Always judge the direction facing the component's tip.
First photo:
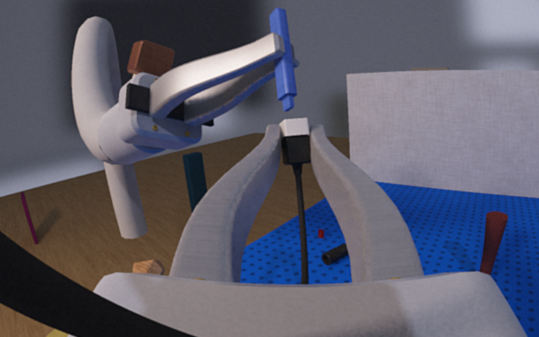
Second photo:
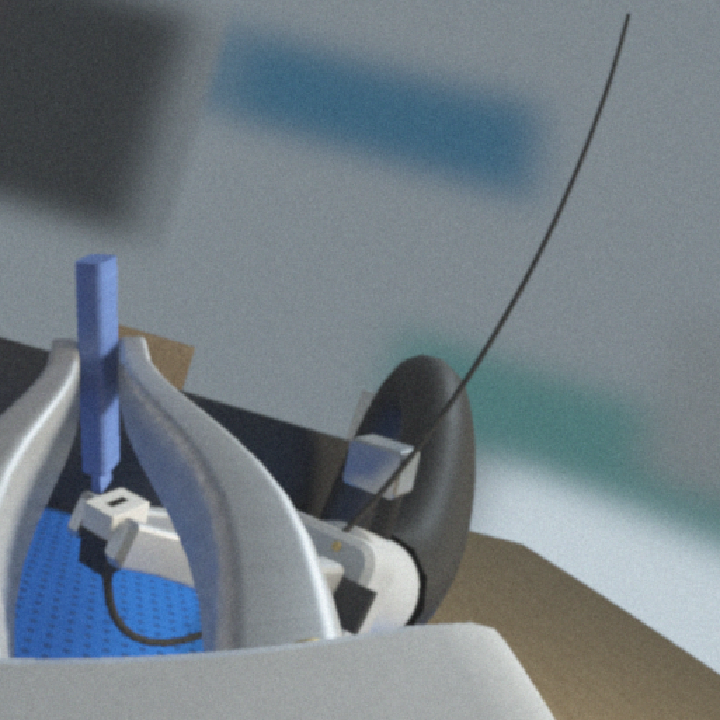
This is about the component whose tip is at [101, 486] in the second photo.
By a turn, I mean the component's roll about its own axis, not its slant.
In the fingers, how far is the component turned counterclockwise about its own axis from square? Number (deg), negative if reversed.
+25

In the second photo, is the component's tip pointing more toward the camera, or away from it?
Away
